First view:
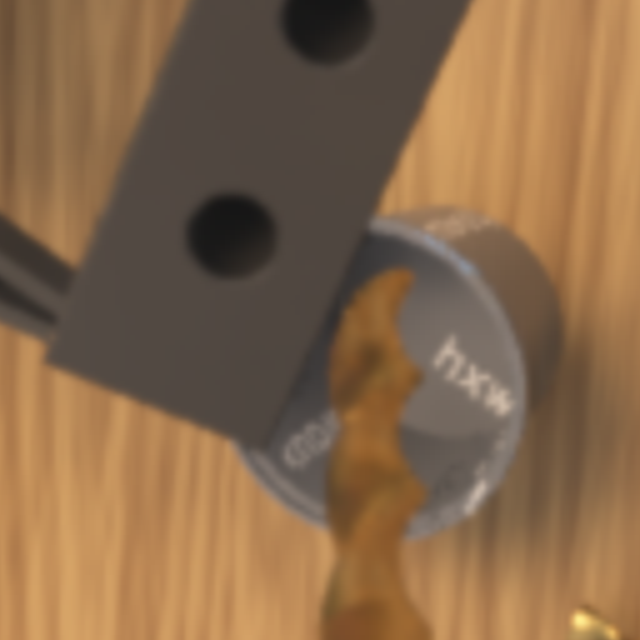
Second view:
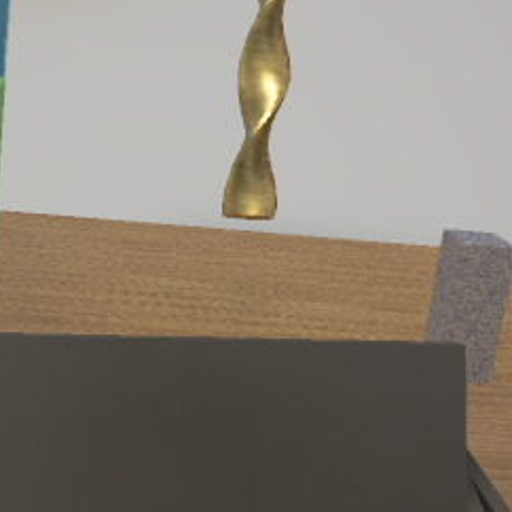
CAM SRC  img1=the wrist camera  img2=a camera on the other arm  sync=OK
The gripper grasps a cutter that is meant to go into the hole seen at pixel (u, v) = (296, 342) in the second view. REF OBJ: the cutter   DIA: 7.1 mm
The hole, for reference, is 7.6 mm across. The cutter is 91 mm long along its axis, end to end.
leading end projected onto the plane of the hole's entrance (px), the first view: (377, 237)
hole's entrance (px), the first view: (233, 238)
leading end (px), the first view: (377, 299)
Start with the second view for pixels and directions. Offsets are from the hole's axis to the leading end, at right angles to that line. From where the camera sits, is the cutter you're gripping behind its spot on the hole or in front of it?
Behind
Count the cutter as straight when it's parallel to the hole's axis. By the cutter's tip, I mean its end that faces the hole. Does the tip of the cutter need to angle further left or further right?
Further right
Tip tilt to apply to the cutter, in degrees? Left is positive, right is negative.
-5.5°
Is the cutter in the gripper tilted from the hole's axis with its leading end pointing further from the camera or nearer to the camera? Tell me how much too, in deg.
nearer, 3.0°
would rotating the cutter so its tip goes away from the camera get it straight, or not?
yes
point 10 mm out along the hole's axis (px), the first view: (226, 275)
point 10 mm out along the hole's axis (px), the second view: (296, 258)
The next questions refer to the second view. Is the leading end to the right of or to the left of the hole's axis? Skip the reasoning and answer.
left
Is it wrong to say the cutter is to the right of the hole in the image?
Yes
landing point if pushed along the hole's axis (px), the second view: (246, 344)
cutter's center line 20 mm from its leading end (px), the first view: (377, 416)
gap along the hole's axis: 1.7 cm
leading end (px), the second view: (248, 217)
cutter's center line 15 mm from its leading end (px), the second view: (260, 107)
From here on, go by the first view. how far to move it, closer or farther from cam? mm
farther, 1 mm
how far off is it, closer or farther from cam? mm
closer, 1 mm
